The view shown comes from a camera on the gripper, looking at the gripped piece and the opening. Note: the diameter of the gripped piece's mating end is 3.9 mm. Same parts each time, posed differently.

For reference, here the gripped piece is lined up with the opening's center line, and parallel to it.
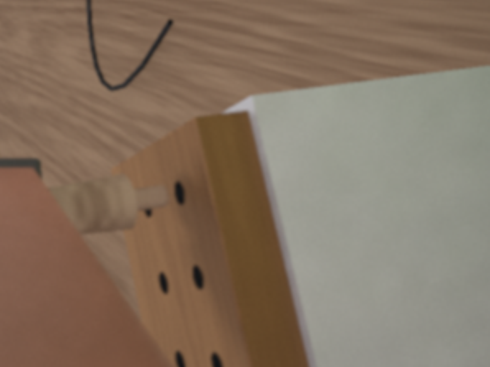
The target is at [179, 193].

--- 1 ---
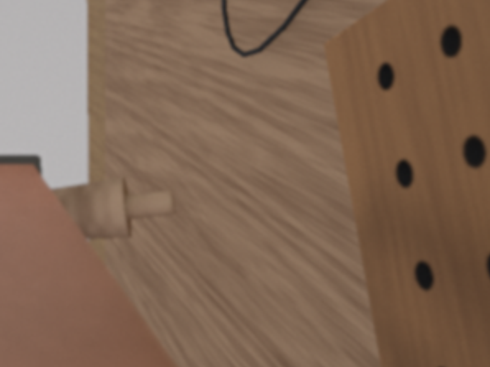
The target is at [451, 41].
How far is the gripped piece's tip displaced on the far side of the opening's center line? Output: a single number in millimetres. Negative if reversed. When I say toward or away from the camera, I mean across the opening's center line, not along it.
24.8
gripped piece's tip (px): [173, 202]
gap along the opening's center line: 30.6 mm

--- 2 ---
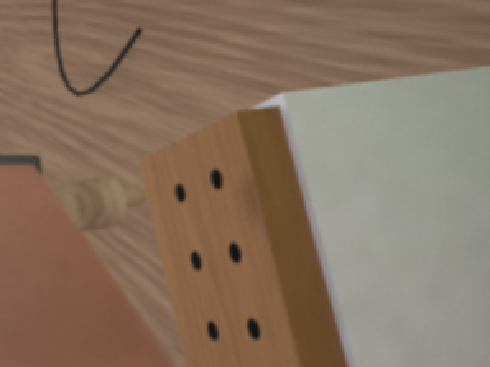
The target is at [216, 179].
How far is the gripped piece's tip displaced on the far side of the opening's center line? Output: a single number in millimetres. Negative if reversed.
-4.0
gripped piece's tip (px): [138, 194]
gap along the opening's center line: 19.7 mm

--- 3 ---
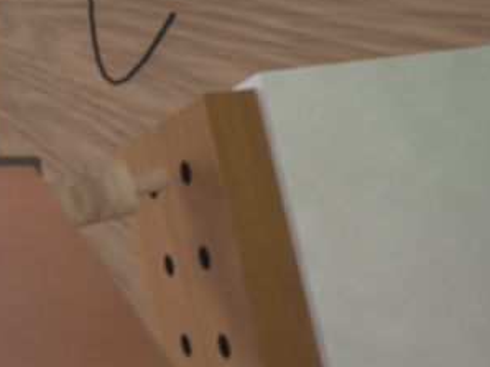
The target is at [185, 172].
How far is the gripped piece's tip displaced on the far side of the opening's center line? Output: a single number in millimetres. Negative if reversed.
0.1
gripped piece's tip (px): [165, 177]
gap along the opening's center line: 3.8 mm

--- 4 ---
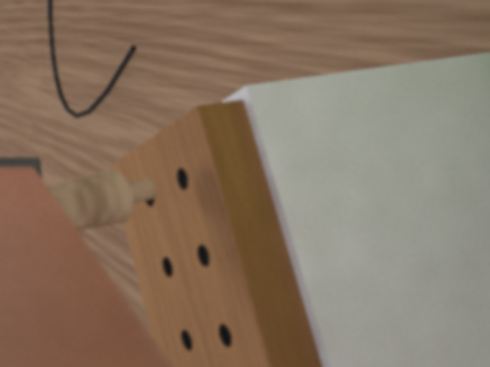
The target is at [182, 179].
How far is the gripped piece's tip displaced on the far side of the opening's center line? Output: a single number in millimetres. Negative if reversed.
-4.1
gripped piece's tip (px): [149, 188]
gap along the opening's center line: 9.2 mm

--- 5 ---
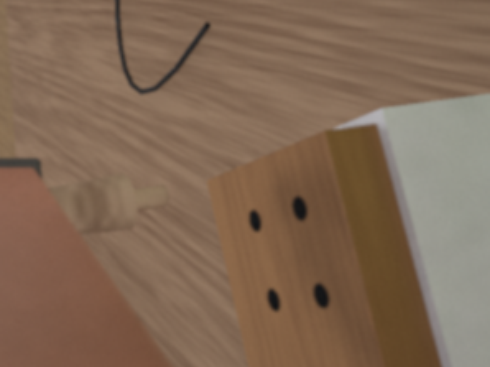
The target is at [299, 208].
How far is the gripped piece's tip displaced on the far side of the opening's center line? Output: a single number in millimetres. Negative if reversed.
8.4
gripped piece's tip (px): [164, 195]
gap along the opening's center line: 20.2 mm

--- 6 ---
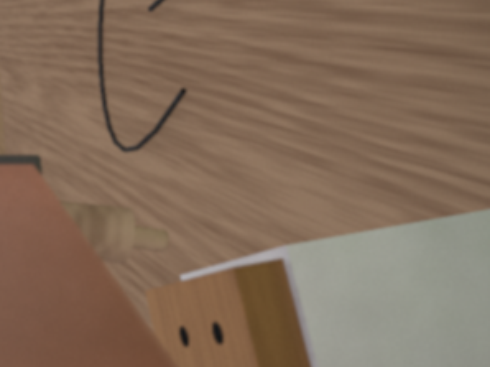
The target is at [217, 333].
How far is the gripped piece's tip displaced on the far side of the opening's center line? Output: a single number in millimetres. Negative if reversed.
-9.9
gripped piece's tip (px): [164, 241]
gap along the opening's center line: 10.7 mm

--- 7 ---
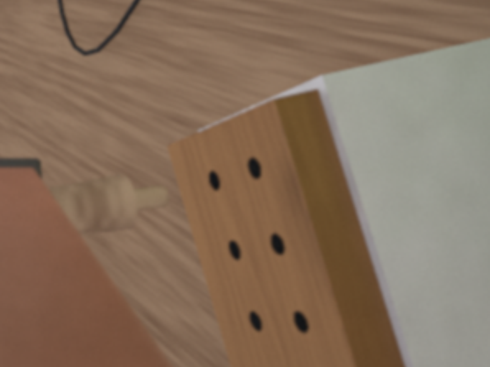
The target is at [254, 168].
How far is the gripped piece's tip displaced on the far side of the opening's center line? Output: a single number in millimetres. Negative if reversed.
-5.6
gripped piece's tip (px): [164, 195]
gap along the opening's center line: 22.8 mm
